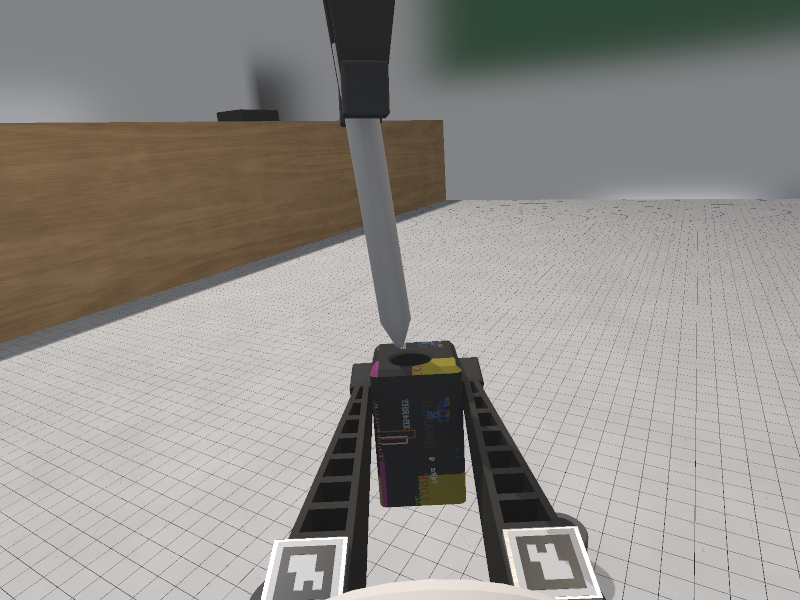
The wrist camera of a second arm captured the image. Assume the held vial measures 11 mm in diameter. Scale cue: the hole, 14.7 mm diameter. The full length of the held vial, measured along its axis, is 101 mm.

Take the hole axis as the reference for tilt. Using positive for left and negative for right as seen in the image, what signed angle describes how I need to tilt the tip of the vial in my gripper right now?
5°
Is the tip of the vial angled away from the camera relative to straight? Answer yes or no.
yes
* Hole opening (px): (410, 358)
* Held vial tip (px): (399, 346)
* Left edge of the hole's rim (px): (390, 359)
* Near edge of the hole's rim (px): (411, 365)
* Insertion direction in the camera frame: [0.06, 0.97, 0.22]
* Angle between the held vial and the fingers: 8 degrees
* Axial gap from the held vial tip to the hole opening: 4 mm
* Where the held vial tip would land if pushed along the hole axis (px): (400, 357)
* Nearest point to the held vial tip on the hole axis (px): (409, 346)
